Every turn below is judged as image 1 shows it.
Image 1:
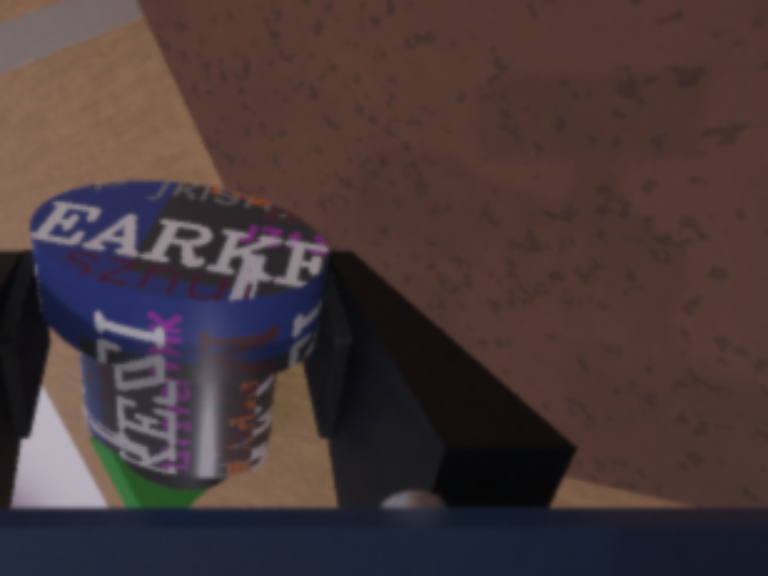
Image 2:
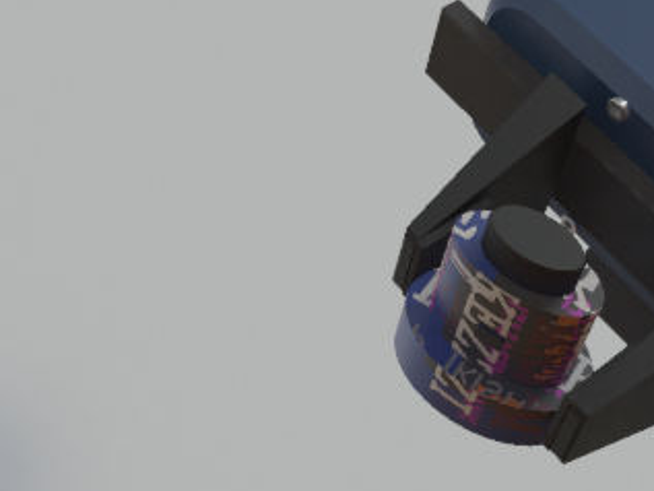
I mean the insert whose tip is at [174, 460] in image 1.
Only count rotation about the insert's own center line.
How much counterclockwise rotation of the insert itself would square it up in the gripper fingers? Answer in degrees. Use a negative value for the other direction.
17

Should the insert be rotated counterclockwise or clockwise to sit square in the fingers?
counterclockwise
